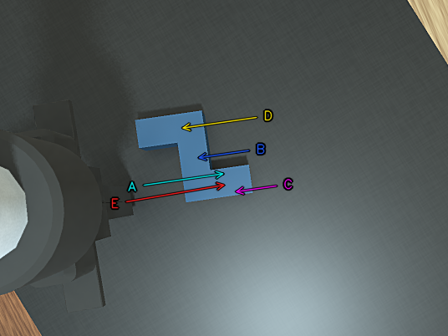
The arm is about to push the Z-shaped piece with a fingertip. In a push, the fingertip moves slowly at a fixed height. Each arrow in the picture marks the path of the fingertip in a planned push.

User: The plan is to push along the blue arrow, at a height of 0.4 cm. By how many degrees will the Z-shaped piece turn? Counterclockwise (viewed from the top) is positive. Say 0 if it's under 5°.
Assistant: 0

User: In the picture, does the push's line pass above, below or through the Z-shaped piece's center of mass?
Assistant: Through it

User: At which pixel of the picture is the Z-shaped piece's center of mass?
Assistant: (195, 157)

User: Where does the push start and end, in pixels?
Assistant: From (248, 150) to (199, 157)
